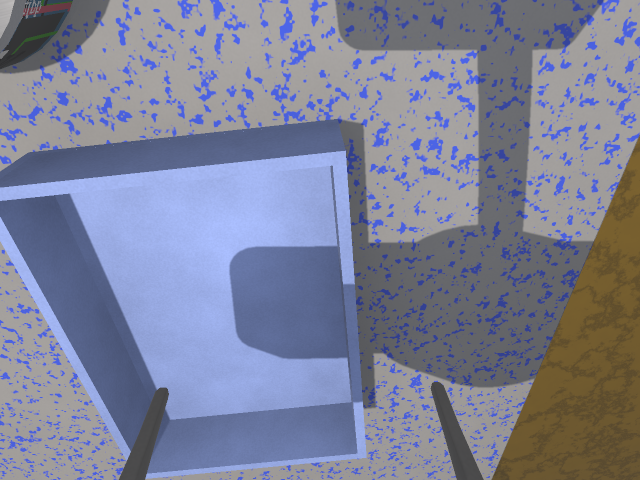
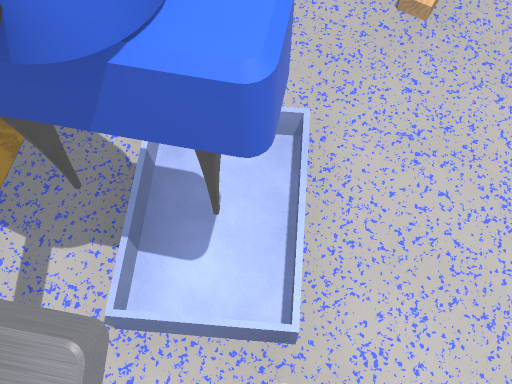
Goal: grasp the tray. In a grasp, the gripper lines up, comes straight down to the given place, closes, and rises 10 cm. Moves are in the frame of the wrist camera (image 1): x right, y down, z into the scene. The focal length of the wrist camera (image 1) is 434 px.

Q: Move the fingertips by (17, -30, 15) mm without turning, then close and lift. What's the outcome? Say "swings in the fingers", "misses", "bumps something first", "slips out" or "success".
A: misses
